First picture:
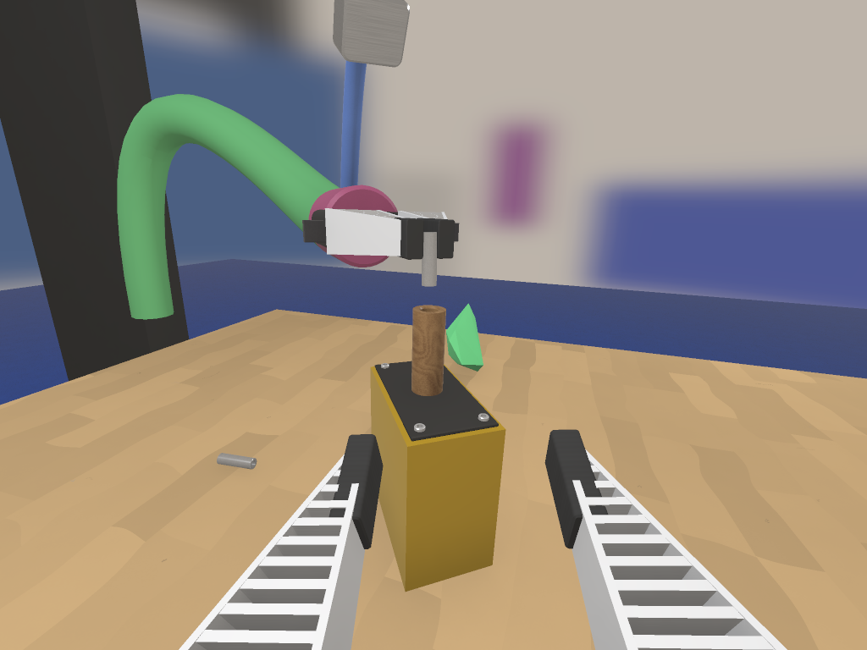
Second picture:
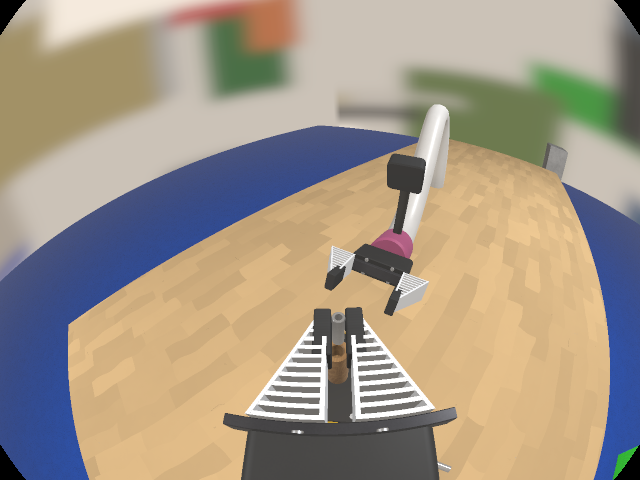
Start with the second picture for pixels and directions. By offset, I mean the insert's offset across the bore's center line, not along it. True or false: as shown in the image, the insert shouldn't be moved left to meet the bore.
False

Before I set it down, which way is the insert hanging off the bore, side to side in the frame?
Right

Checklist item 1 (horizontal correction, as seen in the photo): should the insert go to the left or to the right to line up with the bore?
Left
